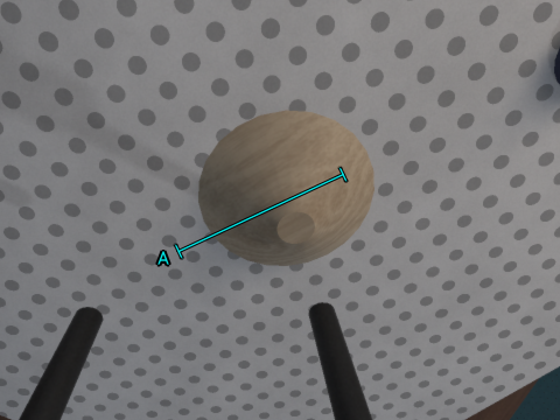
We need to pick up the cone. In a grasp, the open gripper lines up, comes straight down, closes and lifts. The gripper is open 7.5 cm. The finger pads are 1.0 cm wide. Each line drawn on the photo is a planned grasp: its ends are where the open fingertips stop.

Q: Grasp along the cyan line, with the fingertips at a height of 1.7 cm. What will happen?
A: It slips out of the fingers as they lift.
